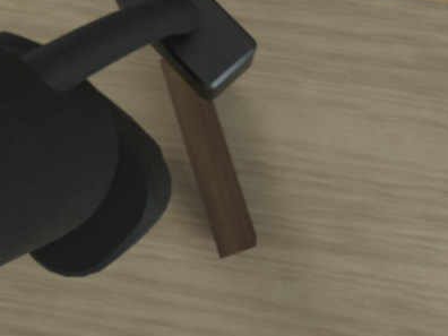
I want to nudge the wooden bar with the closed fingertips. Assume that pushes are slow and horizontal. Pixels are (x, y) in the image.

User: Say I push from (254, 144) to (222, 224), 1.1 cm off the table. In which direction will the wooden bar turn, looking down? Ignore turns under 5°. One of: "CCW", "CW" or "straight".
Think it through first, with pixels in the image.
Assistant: In the image, it goes mostly down.
The center of mass is at (208, 150).
The push's line passes right of the center of mass.
Pushing down, right of the center of mass, turns it clockwise.
Answer: CW
